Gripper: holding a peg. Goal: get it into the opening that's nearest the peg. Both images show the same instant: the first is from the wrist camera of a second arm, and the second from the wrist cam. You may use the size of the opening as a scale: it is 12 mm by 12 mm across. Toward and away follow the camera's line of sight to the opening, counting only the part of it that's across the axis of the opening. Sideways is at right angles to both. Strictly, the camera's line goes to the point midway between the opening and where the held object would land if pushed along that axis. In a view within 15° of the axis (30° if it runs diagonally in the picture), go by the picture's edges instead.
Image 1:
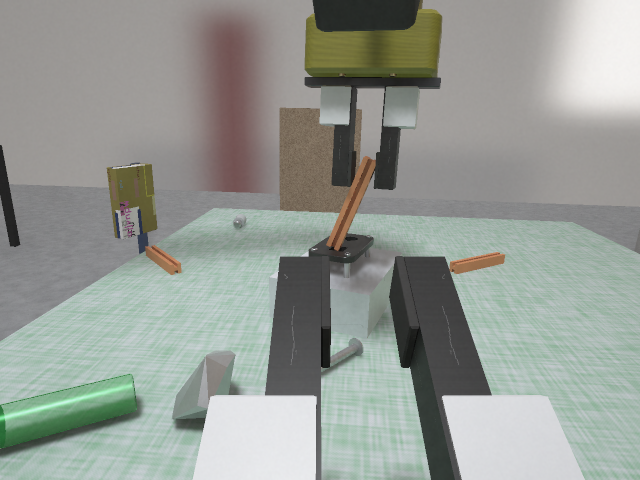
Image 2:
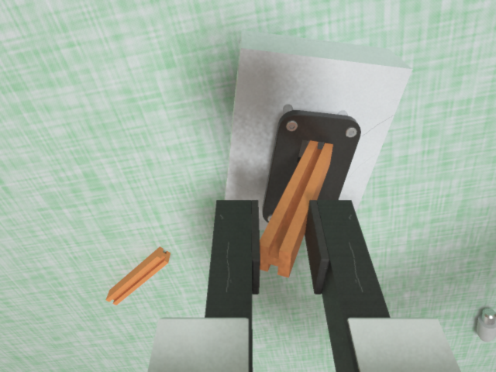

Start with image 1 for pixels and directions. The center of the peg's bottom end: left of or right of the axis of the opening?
left
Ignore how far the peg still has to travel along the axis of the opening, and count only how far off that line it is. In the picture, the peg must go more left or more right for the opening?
More right
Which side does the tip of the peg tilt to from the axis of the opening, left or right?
left
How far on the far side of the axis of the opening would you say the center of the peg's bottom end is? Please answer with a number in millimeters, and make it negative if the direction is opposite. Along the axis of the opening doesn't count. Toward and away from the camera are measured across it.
-1
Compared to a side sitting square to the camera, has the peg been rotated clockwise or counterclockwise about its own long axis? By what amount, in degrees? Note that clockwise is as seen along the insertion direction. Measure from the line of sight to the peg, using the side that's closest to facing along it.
Unclear from this view: somewhere between 31.0° clockwise and 4.0° counterclockwise. A closer look or another angle would help.
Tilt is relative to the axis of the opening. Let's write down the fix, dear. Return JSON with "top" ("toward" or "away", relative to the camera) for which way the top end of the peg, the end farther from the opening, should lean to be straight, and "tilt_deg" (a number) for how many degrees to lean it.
{"top": "away", "tilt_deg": 7.2}
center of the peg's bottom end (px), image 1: (333, 245)
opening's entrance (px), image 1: (338, 248)
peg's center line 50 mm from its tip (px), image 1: (358, 189)
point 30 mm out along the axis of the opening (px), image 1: (339, 211)
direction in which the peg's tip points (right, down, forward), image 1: [-0.35, 0.85, 0.39]
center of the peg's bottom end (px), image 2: (320, 152)
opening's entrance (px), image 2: (312, 152)
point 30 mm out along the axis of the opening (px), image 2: (323, 190)
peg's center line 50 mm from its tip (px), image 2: (293, 214)
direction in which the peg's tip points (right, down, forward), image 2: [0.35, -0.52, 0.78]
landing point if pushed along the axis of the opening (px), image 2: (319, 150)
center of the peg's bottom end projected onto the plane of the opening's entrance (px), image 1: (333, 248)
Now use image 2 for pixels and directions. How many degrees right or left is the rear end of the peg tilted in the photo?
18.7° left.
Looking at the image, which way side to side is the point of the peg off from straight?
Right
